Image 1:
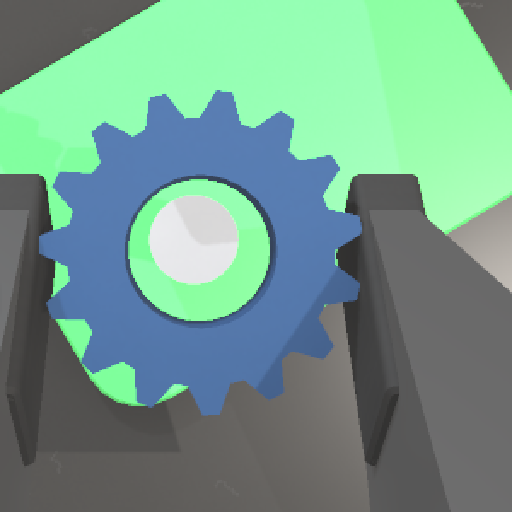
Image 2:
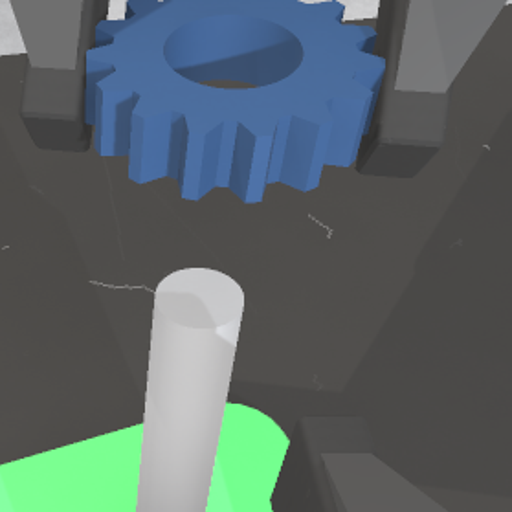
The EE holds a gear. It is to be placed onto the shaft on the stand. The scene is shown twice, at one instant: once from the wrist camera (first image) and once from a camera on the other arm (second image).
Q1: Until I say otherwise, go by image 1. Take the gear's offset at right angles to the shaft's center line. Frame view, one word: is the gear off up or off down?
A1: down
